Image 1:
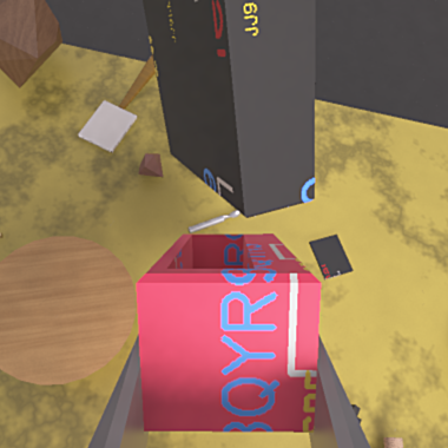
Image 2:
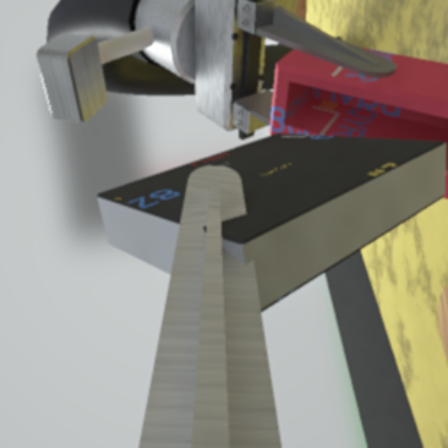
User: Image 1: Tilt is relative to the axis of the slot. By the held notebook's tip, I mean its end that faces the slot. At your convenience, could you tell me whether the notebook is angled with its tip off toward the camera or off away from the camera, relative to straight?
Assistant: Away

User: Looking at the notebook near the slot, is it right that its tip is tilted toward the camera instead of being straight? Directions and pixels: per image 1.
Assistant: No

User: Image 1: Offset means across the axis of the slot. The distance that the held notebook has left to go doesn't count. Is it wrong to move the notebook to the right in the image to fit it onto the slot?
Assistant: Yes

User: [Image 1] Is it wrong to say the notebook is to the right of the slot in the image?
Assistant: No

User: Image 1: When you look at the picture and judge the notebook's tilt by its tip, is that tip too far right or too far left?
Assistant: The tip is too far right.
